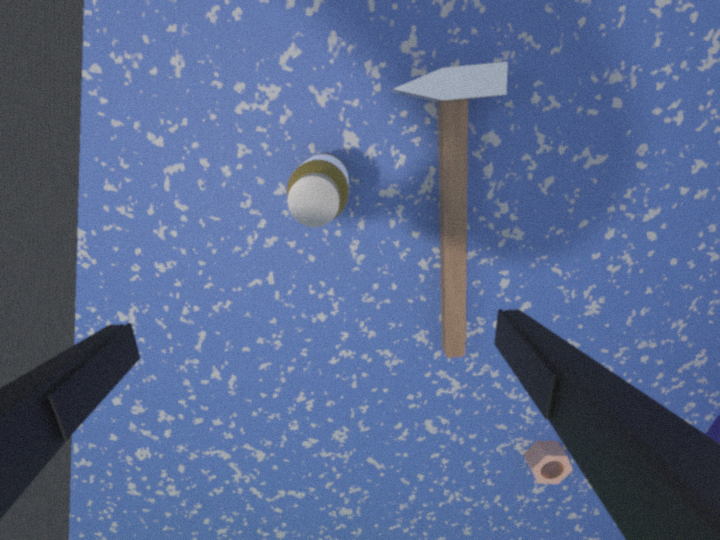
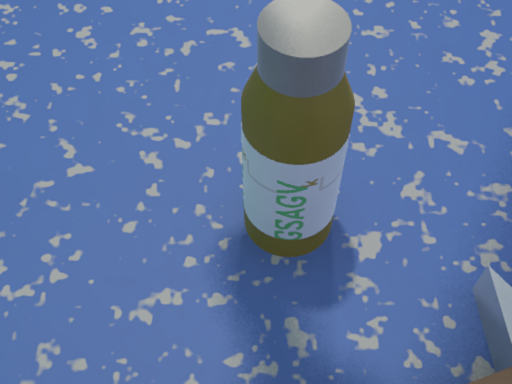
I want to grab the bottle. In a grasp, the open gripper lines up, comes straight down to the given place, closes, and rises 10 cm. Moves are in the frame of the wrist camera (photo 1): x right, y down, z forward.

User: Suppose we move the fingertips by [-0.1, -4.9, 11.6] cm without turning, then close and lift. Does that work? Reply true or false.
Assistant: false

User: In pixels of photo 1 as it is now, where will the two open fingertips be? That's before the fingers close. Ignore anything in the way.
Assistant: [246, 223] and [426, 218]
